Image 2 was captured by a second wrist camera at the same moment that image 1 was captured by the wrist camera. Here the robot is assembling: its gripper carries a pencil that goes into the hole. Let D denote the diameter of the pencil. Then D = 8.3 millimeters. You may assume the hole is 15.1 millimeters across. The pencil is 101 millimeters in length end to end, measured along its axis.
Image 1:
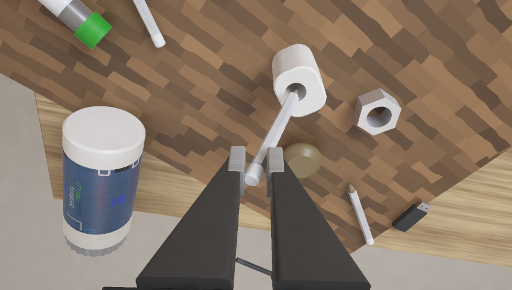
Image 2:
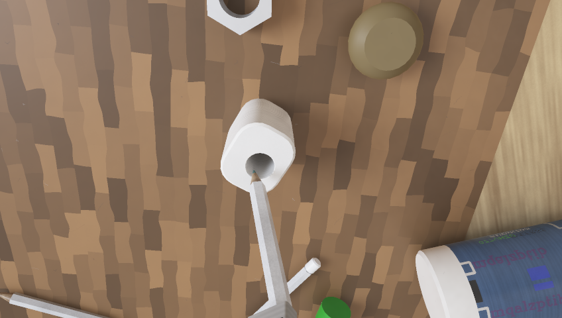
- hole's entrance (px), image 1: (295, 92)
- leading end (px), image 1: (297, 89)
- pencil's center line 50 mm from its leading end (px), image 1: (278, 126)
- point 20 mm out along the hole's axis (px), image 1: (297, 106)
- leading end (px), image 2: (253, 170)
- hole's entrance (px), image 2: (260, 166)
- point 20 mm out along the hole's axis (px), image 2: (259, 185)
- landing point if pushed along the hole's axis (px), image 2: (253, 168)
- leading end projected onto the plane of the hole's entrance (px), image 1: (296, 88)
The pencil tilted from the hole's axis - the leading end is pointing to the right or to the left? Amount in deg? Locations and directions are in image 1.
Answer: right, 17°
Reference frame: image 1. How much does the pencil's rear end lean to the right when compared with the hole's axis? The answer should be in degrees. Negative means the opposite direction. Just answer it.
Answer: -17
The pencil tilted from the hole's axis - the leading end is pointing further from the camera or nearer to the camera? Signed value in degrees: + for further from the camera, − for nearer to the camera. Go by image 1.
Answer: +4
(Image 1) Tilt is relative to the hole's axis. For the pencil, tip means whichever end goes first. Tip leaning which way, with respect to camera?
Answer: Away from the camera.
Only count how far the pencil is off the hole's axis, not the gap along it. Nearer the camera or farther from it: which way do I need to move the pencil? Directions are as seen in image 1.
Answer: Farther from it.
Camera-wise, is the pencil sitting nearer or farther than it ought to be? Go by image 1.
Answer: nearer
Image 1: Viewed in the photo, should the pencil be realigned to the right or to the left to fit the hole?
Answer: Left
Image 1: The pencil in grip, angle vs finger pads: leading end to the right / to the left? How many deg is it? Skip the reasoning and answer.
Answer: right, 17°
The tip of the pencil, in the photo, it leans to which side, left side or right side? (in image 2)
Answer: left
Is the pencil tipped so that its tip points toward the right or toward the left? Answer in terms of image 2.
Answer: Its tip points toward the left.
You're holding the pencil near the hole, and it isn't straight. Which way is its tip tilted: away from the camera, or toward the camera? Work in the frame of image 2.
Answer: toward
